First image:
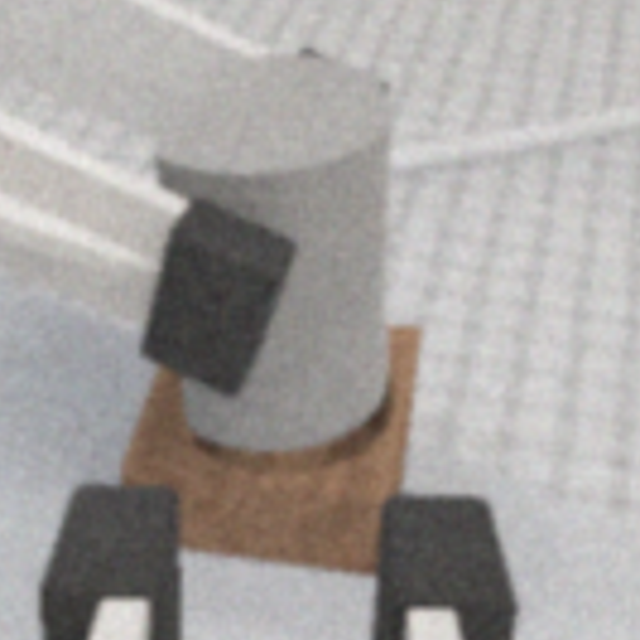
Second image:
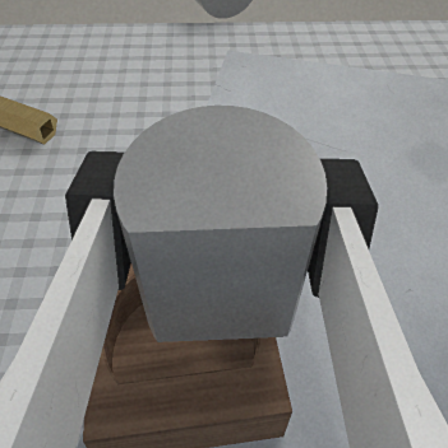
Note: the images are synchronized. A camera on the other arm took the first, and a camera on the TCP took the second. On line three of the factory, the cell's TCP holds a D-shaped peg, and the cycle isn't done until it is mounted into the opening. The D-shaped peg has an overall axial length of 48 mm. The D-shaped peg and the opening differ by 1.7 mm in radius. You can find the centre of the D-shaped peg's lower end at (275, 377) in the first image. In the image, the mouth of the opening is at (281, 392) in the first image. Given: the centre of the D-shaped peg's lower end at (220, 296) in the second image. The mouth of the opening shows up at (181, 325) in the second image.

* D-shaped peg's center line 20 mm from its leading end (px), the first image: (269, 276)
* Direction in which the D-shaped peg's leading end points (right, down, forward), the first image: [0.05, 0.74, 0.67]
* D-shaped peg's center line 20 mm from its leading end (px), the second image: (220, 256)
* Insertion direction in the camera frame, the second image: [-0.01, 0.73, 0.69]
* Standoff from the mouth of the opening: 12.1 mm
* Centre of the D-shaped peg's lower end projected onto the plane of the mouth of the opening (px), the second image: (219, 319)
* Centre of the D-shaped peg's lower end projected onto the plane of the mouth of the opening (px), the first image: (274, 430)
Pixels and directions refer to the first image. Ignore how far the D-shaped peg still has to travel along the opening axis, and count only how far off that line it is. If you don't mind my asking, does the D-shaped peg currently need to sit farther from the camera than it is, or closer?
farther
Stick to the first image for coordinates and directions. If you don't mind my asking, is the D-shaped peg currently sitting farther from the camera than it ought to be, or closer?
closer
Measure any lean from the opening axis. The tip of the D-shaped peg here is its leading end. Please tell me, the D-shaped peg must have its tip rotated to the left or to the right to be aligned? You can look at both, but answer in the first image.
To the left.
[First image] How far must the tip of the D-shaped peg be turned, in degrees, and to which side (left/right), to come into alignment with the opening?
4 degrees, left
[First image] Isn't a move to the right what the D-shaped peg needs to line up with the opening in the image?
Yes
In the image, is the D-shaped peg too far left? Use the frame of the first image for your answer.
Yes
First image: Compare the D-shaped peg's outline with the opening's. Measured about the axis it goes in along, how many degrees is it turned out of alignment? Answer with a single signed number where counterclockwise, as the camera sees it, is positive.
-5 degrees
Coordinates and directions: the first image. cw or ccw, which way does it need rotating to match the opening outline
ccw
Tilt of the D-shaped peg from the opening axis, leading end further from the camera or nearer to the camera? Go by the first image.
Nearer
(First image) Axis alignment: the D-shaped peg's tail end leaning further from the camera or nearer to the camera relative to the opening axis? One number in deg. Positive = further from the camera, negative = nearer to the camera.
2
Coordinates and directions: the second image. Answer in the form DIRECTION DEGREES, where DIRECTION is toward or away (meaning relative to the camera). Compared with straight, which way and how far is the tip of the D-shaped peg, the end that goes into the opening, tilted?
away 4
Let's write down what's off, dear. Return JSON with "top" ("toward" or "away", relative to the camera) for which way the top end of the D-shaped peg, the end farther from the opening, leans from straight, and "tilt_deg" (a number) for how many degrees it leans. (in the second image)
{"top": "toward", "tilt_deg": 4}
